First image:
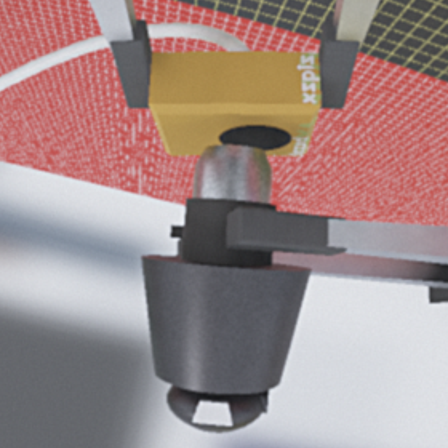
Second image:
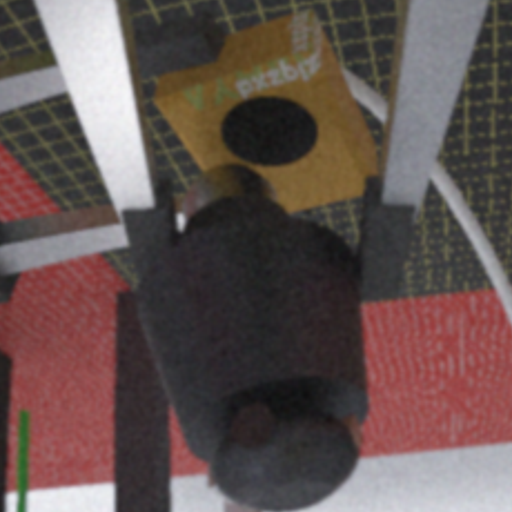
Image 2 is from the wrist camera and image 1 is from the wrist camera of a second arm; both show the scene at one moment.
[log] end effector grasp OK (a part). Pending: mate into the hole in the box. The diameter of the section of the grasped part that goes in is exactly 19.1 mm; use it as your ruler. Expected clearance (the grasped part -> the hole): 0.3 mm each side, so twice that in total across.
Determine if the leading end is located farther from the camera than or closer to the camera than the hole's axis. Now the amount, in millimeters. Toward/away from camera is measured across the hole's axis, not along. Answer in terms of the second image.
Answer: farther, 9.8 mm
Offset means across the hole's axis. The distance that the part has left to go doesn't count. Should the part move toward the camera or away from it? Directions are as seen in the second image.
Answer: toward
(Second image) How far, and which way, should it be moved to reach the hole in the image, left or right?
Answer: 7.7 mm right
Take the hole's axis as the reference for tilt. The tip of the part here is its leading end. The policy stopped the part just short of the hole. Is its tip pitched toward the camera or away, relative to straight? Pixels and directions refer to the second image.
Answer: Its tip is pitched away from the camera.
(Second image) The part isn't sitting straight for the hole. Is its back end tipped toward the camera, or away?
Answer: Toward
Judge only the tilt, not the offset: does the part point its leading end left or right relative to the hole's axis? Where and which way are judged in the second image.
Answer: left
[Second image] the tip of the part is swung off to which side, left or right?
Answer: left
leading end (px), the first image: (235, 150)
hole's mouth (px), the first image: (255, 139)
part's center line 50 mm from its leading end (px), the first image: (219, 354)
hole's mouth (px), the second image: (269, 132)
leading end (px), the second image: (226, 189)
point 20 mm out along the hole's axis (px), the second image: (265, 204)
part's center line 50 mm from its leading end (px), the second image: (272, 399)
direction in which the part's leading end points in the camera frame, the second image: [-0.20, -0.88, 0.43]
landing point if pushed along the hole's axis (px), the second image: (228, 164)
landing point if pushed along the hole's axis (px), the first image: (235, 122)
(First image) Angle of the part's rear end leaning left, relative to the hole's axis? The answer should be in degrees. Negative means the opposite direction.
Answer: +4
